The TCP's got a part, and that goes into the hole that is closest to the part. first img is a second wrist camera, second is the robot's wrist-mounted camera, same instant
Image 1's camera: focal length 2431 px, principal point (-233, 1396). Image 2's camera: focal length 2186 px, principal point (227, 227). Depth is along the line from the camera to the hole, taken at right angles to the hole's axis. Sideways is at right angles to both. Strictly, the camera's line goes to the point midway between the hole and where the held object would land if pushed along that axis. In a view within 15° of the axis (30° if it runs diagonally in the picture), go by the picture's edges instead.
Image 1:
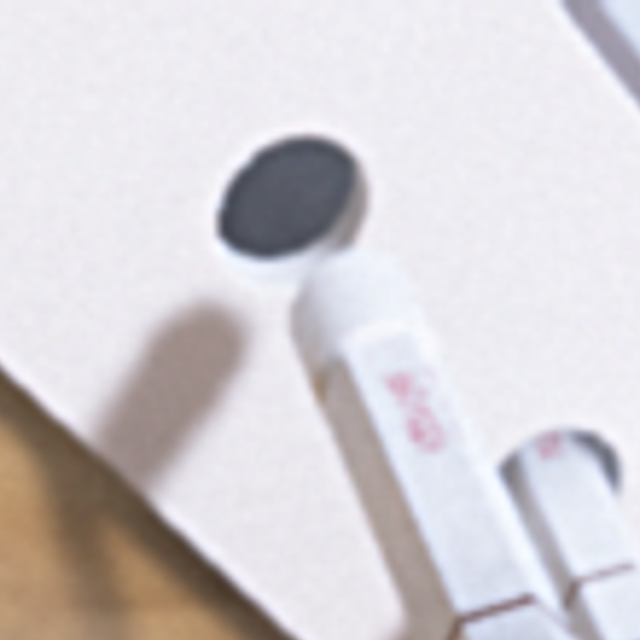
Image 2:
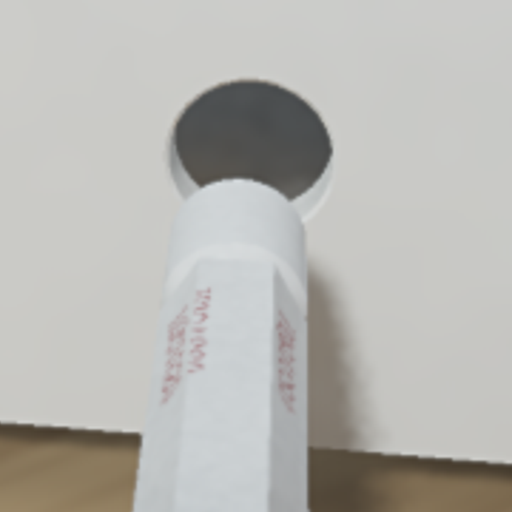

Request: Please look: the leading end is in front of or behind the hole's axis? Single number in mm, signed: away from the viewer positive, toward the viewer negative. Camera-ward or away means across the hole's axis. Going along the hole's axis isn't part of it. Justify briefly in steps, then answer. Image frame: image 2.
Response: Image 2: leading end at (238, 235), hole at (250, 160)
Image 1: leading end at (344, 302), hole at (291, 215)
Let g be the gap along the axis, d the offset away from image 2's camera, and s the offset to the right in image 2
s ≈ -0.1 mm
In image 2 it looks 4.4 mm out along the axis: 0.38 g + 0.92 d = 4.4
In image 1 it looks 0.9 mm across the axis (right is positive): -0.98 d + 0.22 s = 0.9
Solving: g = 13.9 mm, d = -0.9 mm
So: -0.9
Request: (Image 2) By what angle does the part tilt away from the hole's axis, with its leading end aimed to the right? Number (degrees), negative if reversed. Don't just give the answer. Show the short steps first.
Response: Leading end at (238, 235)
20 mm back along its center line: (227, 404)
If it were straight, that would be at (213, 403)
The difference has a component of 14.5 px to the right
At about 20.46 px/mm, that's 14.5 / 20.46 = 0.7 mm
Its tail end leans asin(0.7 / 20) = 2° that way, so its leading end points to the left
So: -2
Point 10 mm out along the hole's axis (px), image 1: (320, 285)
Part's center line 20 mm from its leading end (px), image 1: (419, 473)
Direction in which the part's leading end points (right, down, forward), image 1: [-0.08, -0.78, 0.61]
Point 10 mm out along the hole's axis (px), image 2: (241, 224)
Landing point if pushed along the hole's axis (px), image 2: (251, 146)
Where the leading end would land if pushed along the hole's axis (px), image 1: (302, 205)
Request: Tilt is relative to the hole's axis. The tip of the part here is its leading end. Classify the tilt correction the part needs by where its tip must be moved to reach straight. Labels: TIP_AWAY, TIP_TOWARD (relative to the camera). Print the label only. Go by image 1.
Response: TIP_AWAY
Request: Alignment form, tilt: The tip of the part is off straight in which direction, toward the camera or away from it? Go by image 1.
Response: The tip is off straight by 2° toward the camera.
